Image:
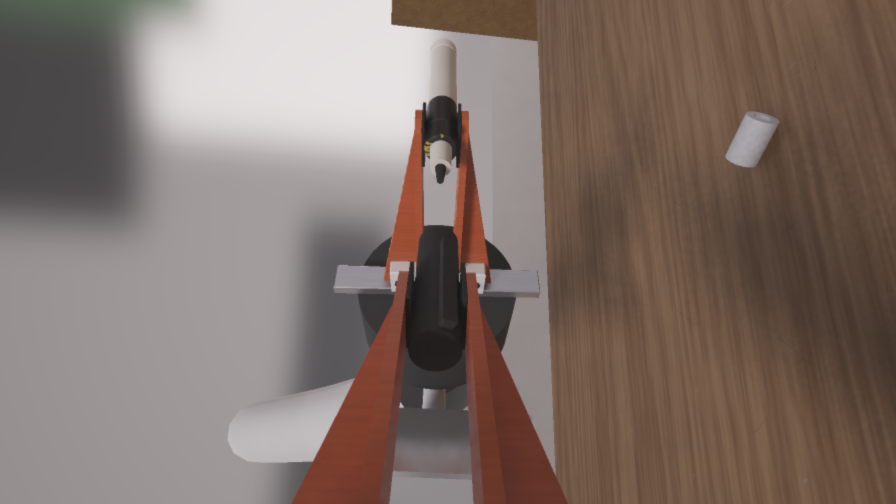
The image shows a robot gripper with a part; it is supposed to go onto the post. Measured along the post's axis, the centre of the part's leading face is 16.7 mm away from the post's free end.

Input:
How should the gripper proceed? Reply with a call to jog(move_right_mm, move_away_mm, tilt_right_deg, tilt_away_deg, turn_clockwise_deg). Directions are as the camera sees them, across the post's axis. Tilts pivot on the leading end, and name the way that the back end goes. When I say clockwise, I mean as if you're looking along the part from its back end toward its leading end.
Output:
jog(0.1, -12.4, 0, 15, 0)
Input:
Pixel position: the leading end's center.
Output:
(438, 243)
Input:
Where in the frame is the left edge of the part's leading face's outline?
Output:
(418, 242)
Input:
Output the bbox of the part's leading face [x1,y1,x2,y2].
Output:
[418, 225, 458, 260]
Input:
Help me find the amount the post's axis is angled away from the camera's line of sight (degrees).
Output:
37°
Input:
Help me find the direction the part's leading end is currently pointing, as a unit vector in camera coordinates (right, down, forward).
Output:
[0.00, -0.51, 0.86]
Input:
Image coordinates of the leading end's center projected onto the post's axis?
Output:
(439, 214)
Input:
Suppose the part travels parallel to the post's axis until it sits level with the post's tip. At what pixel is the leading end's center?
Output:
(439, 209)
